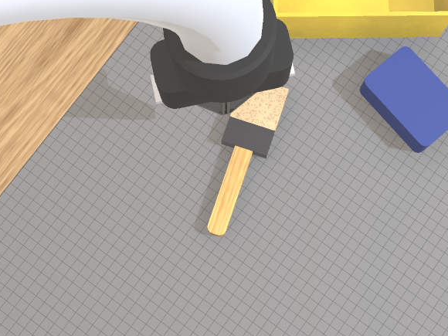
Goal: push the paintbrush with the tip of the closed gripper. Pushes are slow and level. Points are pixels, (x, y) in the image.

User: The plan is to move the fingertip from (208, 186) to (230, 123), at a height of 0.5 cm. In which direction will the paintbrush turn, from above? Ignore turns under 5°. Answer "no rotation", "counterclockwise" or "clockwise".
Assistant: clockwise
